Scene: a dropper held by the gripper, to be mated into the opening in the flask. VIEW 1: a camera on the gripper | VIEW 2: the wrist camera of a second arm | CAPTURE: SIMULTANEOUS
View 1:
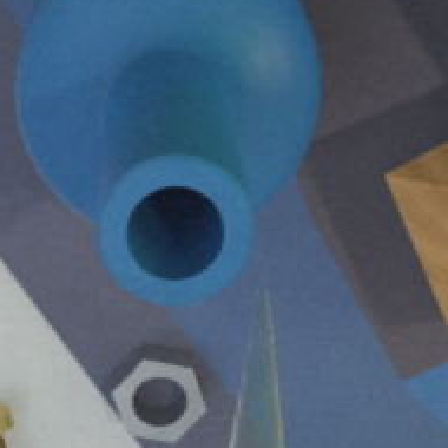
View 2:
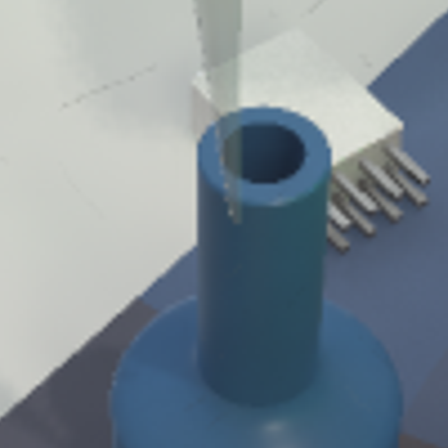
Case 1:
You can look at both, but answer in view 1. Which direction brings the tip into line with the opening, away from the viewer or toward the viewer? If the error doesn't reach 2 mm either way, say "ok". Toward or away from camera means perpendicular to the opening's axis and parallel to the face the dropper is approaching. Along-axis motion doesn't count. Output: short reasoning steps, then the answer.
View 1: tip at [263, 293], opening at [175, 233]
View 2: tip at [235, 219], opening at [264, 152]
Let g be the gap along the axis, d the offset away from view 1's camera, and s the offset to the right in view 1
s ≈ 7.8 mm
In view 1 it looks 6.3 mm out along the axis: 0.34 g + 0.94 d - 0.07 s = 6.3
In view 2 it looks -7.5 mm out along the axis: 0.66 g - 0.34 d - 0.67 s = -7.5
Solving: g = 0.3 mm, d = 7.2 mm
Final answer: toward
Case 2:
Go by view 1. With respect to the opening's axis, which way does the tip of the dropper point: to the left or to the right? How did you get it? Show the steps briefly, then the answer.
Tip at [263, 293]
20 mm back along its center line: [259, 390]
If it were straight, that would be at [278, 381]
The difference has a component of 20.1 px to the left
At about 11.54 px/mm, that's 20.1 / 11.54 = 1.7 mm
Its back end leans asin(1.7 / 20) = 5° that way, so its tip points to the right
Final answer: right
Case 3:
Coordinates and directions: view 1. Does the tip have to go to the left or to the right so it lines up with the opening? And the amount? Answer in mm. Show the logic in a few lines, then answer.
Tip at [263, 293], opening at [175, 233]
Gap along the axis ≈ 0.2 mm
Pushed straight in, it lands at [263, 292]
Its miss has a component of 80.5 px to the right
Scale that way ≈ 10.34 px/mm
Offset = 80.5 / 10.34 = 7.8 mm
Final answer: 7.8 mm left
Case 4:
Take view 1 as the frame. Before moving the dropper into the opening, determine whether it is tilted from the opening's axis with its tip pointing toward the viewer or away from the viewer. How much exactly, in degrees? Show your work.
If it were straight, the dropper would be seen about 23° from end-on
It's seen about 25° from end-on
Its back end leans 25 - 23 = 2° away from the viewer, so its tip points toward the viewer
Final answer: 2 deg toward
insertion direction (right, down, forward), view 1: [0.03, -0.54, 0.84]
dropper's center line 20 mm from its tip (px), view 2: [224, 87]
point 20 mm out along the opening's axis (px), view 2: [267, 28]
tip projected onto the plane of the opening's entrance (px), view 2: [235, 221]
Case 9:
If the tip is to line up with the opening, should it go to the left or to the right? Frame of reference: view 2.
right
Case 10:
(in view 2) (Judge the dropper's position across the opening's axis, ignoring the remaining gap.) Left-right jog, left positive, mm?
-3.0 mm
